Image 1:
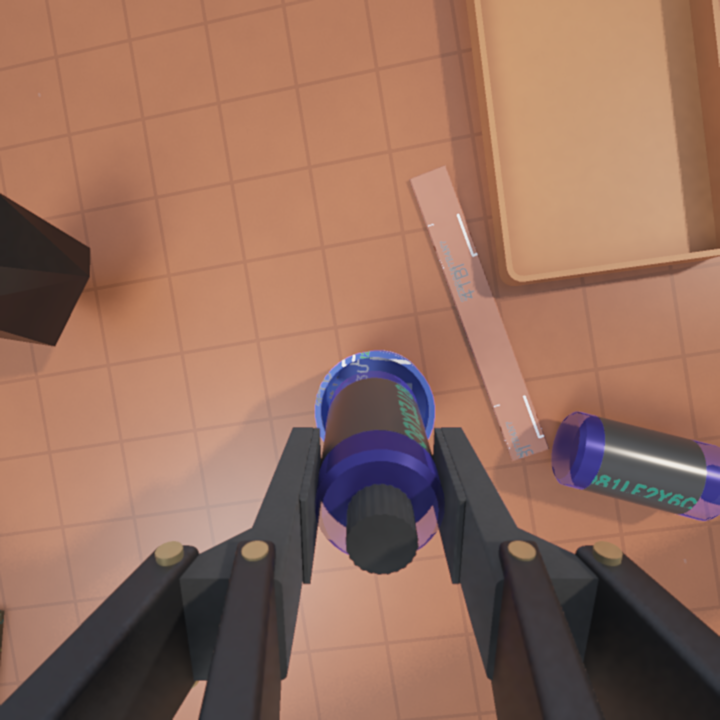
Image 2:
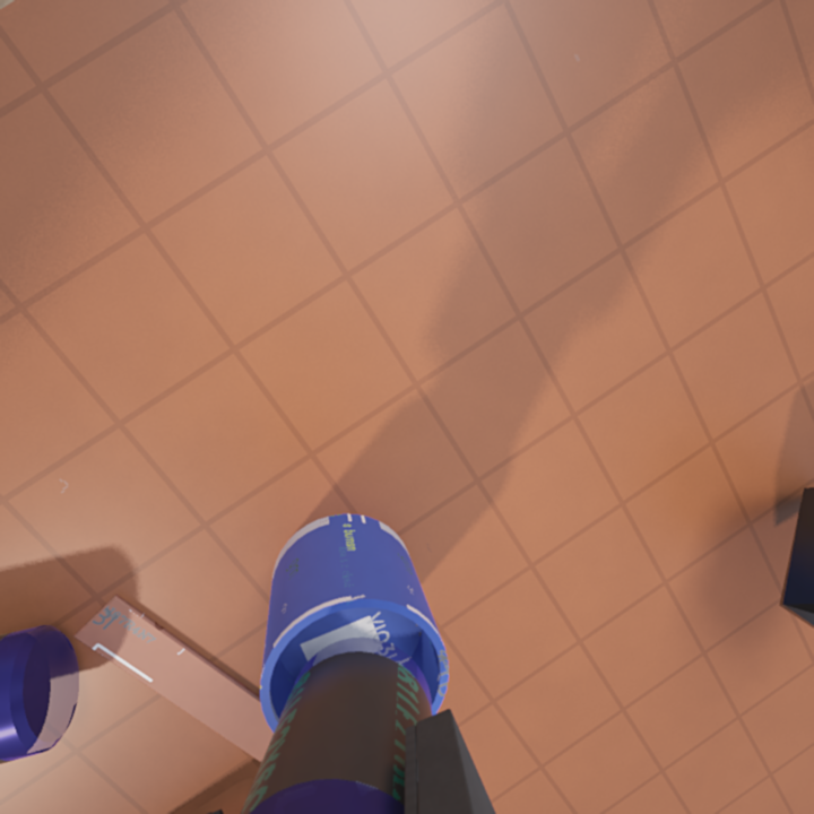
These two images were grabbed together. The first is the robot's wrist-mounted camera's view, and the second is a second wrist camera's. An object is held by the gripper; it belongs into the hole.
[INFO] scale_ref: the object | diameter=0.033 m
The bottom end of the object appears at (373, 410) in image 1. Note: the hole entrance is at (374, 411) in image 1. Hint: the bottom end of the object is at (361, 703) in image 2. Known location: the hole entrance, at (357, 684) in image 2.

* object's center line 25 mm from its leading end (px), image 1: (375, 441)
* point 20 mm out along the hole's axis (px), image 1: (371, 419)
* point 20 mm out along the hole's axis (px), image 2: (366, 751)
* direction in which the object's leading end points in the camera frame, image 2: [0.00, 0.01, 1.00]
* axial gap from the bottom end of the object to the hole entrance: 5.3 mm
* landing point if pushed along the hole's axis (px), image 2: (359, 687)
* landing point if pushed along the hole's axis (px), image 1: (374, 408)

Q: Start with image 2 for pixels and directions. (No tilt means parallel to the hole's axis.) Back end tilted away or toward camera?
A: toward

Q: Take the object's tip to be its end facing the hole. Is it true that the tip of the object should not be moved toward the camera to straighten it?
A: No

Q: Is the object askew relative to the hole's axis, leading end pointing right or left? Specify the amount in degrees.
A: 9° right

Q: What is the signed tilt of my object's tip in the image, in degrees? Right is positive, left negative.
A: 9°

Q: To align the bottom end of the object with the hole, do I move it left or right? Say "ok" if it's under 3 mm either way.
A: ok

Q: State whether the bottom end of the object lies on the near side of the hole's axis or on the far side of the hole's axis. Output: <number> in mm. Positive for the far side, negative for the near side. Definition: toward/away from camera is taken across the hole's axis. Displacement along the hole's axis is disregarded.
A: 1.0

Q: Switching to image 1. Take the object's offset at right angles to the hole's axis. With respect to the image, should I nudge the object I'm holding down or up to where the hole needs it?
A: down
